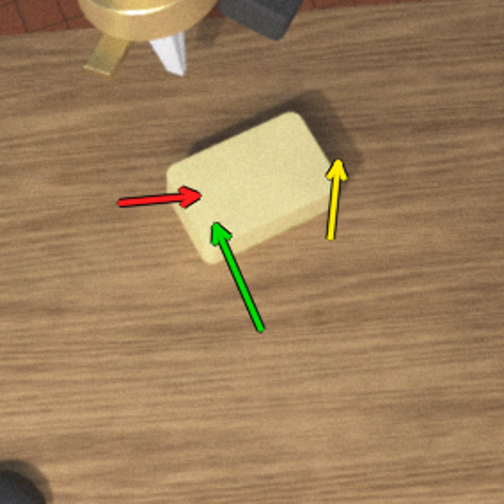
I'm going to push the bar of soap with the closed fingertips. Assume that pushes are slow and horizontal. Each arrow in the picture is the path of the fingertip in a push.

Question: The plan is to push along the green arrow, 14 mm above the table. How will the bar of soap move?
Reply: It slides, and turns clockwise by about 20° (seen from above).

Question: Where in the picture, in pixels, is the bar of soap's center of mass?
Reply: (251, 187)

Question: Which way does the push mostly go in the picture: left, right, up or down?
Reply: up

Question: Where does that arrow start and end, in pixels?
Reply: From (260, 329) to (215, 226)
